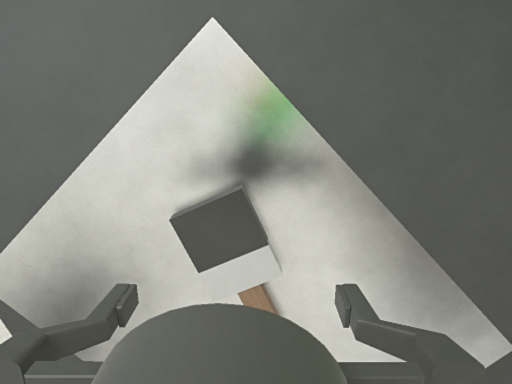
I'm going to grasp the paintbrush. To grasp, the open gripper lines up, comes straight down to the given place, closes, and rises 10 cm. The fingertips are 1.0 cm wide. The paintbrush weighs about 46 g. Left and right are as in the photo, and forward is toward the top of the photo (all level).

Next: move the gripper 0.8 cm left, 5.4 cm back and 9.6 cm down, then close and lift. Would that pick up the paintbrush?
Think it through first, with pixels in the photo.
Open fingertips: (178, 284) and (291, 284)
Their height above the table: 0.7 cm
Way in: clear.
The fingers overlap it by 0.6 cm from their tips.
Width at the pads: 4.3 cm
Once gripped, the pads press on it about 20° from head-on.
Weight: about 46 g
Center of mass: (243, 274), 0.8 cm horizontally from the middle of where it's gripped
The pads can hold that.
Answer: Yes

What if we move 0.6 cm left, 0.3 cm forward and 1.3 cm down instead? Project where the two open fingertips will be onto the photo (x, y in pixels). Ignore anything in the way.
(134, 272) and (315, 272)

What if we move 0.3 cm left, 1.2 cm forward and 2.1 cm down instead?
(143, 246) and (319, 246)

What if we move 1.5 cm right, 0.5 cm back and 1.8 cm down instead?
(183, 281) and (358, 281)

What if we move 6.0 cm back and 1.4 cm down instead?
(158, 379) and (321, 379)
